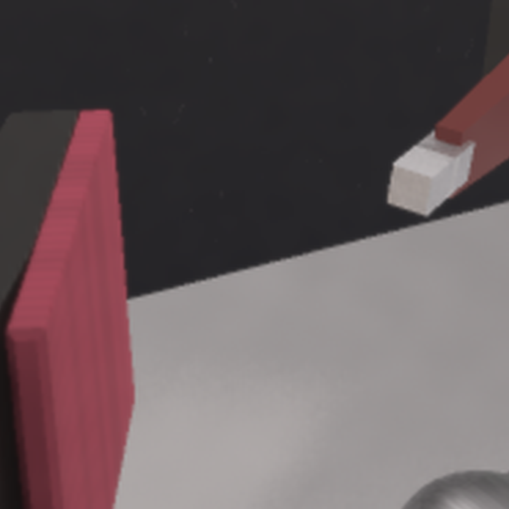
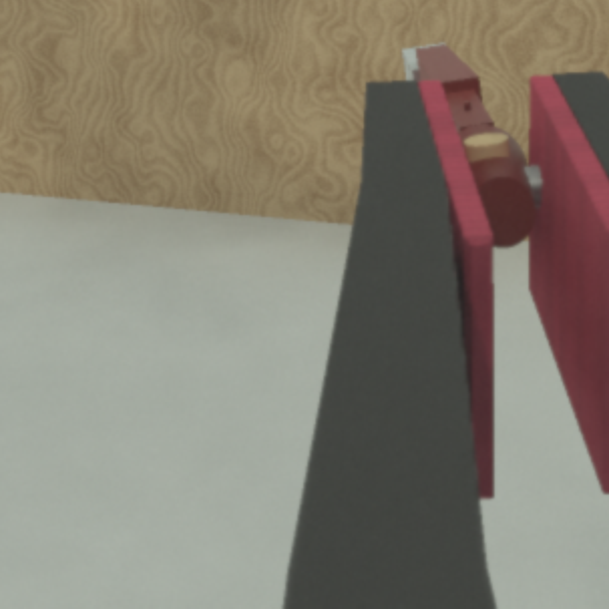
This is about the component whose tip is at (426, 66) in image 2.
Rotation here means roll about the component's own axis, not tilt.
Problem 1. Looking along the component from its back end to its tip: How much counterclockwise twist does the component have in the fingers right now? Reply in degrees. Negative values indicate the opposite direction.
+6.2
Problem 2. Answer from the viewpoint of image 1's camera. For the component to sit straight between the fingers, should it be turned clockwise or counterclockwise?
Counterclockwise
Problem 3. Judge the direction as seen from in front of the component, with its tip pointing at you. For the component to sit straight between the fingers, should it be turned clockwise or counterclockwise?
Counterclockwise
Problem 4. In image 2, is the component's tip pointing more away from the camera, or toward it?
Away
